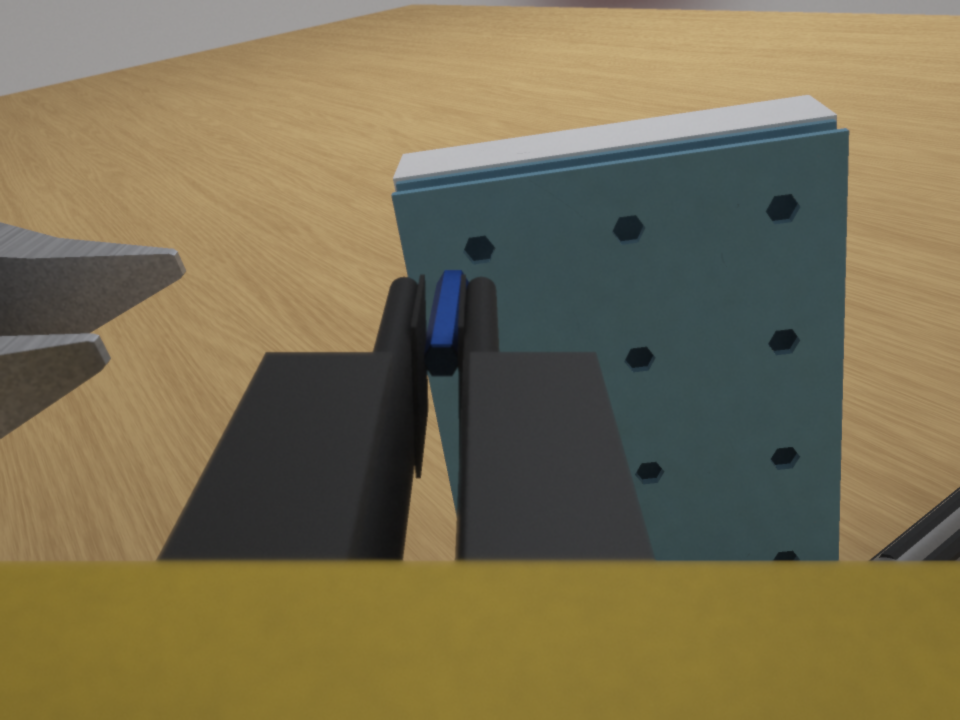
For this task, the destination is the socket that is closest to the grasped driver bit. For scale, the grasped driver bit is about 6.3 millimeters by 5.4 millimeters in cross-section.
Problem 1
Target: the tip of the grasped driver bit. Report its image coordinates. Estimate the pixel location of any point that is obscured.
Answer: (453, 283)

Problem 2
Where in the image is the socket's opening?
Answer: (479, 250)

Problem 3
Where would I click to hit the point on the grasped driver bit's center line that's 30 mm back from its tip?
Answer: (443, 347)

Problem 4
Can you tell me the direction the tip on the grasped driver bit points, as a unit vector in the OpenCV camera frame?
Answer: [0.03, -0.41, 0.91]

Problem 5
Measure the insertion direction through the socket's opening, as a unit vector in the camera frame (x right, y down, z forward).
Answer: [0.03, -0.45, 0.89]

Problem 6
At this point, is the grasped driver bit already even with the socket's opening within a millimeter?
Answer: no

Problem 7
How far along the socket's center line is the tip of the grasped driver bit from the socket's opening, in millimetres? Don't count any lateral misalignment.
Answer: 13.0 mm

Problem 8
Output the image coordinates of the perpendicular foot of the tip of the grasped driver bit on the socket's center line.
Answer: (476, 274)

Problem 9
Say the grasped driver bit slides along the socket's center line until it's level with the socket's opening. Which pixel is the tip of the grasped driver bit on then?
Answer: (457, 258)

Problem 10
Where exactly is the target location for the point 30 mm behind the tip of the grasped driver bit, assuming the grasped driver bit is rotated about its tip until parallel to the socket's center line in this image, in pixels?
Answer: (442, 356)

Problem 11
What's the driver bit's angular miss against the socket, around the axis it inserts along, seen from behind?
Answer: 9 degrees clockwise

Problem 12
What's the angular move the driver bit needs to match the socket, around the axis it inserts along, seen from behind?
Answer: 9 degrees counterclockwise

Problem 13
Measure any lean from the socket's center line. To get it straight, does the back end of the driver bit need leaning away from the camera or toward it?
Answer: Away from the camera

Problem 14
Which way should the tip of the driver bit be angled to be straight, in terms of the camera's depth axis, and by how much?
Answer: Toward the camera, 3°

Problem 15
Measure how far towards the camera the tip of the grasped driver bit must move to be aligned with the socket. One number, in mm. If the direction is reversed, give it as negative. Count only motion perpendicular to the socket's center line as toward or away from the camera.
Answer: +2.3

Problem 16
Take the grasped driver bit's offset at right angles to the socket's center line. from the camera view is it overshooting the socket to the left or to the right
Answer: to the left

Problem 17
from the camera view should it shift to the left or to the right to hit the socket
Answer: to the right
